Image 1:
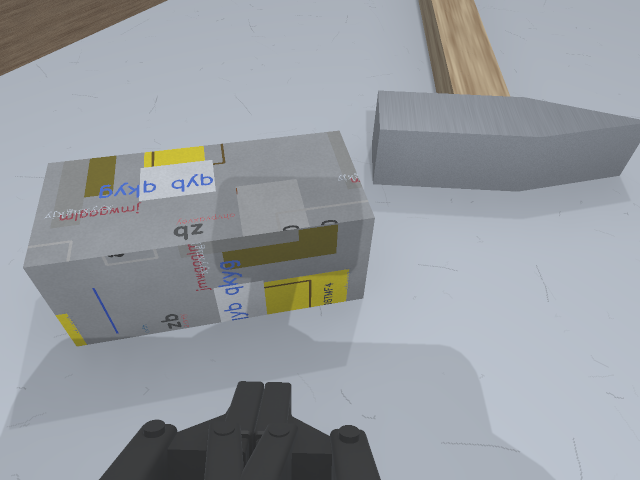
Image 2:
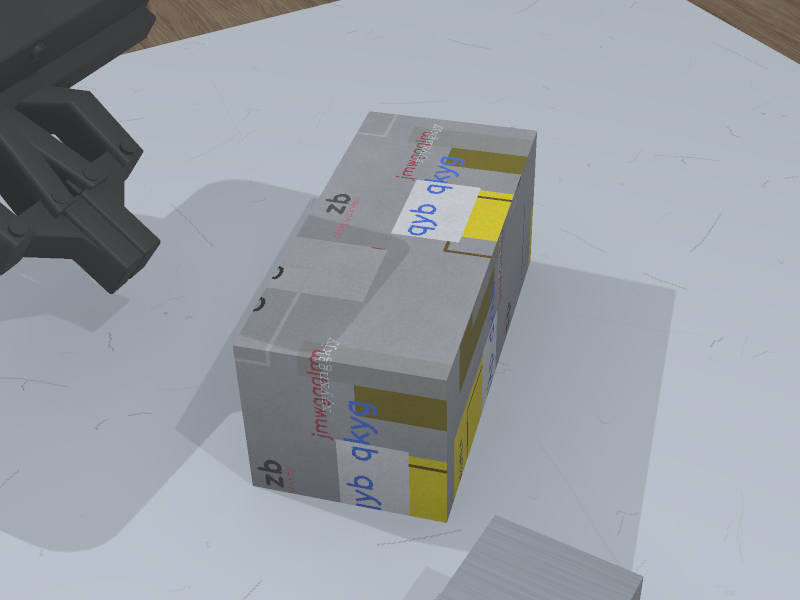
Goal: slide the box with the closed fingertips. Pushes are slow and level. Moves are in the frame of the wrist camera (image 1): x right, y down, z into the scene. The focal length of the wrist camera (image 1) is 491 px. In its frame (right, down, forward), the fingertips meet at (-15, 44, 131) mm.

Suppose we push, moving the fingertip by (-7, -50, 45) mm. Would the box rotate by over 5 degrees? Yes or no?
Yes
